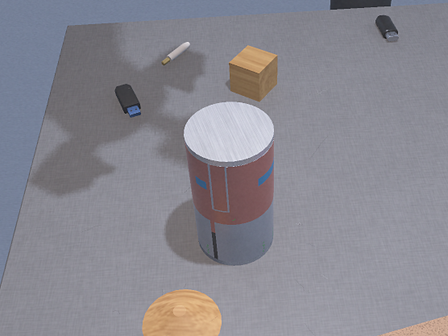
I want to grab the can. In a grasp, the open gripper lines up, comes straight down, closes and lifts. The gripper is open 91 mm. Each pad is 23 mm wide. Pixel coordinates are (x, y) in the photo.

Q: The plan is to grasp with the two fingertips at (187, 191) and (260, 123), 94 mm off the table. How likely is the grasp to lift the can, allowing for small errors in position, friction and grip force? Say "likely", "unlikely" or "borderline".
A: likely
